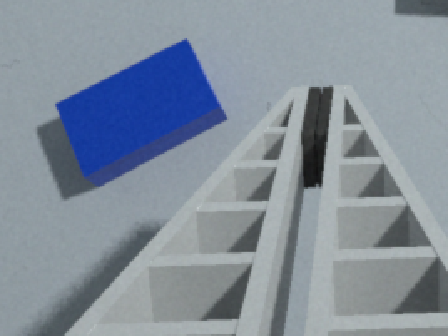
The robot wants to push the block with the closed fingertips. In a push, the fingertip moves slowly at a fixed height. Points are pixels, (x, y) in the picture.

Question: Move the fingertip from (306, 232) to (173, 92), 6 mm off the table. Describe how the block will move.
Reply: It slides, and turns counterclockwise by about 35° (seen from above).
